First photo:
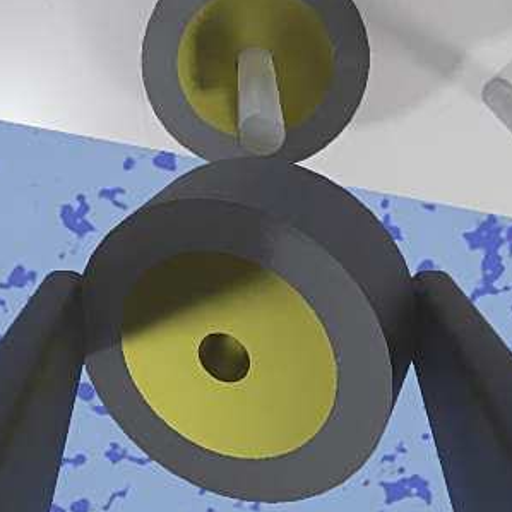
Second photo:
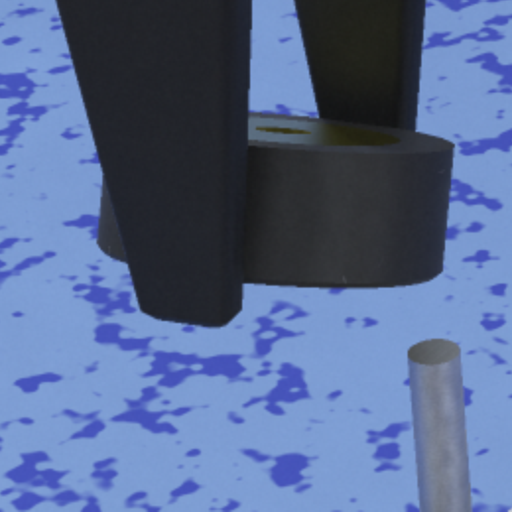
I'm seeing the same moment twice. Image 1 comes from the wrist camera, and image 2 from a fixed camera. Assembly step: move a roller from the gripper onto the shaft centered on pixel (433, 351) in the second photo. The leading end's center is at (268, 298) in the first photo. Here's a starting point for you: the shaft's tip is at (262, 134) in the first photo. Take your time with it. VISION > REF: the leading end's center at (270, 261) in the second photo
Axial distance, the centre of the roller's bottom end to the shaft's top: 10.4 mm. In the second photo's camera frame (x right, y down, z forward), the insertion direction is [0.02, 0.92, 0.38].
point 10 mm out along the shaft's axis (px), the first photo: (264, 157)
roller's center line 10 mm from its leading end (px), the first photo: (243, 331)
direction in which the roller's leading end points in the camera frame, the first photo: [0.37, -0.31, 0.87]
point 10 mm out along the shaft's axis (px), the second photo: (428, 283)
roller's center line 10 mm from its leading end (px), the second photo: (277, 185)
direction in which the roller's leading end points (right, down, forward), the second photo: [-0.10, 0.99, 0.02]
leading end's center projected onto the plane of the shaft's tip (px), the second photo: (277, 332)
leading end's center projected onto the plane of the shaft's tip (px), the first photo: (265, 266)
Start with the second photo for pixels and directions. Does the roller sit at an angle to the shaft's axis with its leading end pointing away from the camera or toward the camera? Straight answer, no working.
toward
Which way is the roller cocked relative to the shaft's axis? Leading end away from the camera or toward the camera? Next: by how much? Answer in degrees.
20° toward
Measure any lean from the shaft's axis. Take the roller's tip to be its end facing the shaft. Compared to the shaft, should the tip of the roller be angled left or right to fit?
Right.
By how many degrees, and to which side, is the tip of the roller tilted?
10° to the left
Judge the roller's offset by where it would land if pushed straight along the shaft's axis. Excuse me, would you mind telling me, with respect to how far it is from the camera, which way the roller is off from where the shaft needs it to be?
Too far from the camera
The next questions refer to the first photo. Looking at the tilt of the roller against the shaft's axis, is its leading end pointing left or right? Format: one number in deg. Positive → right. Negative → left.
22
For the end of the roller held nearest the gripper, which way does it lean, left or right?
left
